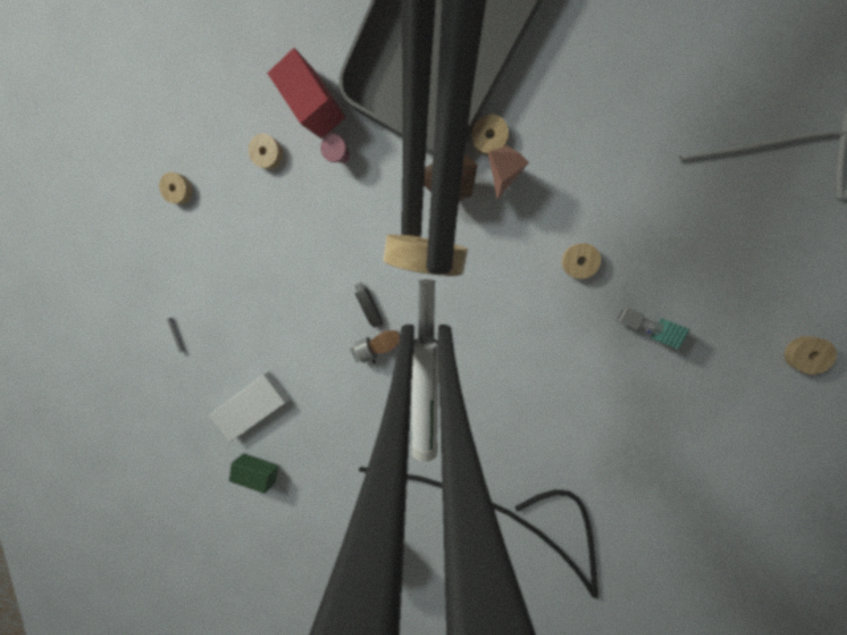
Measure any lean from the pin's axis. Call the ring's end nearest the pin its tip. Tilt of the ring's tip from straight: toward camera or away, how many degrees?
Toward, 3°
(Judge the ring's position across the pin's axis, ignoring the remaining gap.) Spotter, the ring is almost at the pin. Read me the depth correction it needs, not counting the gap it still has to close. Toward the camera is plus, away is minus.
-4.0 mm
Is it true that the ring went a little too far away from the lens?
No
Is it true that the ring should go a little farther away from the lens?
Yes
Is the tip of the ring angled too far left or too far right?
Too far left
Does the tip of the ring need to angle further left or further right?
Further right
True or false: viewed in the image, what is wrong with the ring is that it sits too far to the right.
False
